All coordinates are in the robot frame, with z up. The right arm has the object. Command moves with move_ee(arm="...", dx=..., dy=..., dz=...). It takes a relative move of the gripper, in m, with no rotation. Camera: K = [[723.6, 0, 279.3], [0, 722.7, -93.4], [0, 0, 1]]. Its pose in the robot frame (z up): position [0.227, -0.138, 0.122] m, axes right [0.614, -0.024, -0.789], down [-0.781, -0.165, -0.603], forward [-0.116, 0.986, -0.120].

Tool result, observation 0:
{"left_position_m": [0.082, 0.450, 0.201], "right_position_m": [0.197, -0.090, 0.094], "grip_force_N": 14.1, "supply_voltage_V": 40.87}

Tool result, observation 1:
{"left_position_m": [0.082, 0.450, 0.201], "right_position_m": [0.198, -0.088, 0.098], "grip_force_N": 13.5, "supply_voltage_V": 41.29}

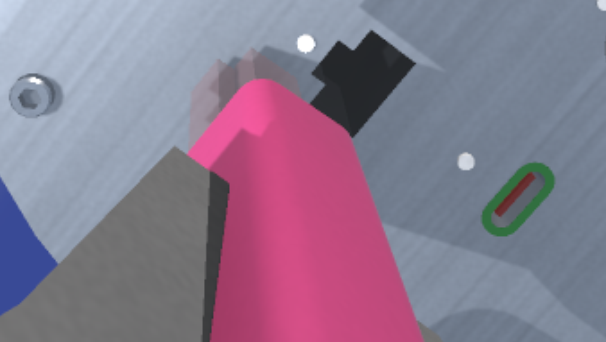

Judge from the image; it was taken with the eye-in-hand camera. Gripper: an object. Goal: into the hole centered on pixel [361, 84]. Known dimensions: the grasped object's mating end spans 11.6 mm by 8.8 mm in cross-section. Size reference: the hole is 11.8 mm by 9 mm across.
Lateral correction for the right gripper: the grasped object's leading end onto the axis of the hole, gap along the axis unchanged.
move_ee(arm="right", dx=0.009, dy=0.000, dz=-0.010)
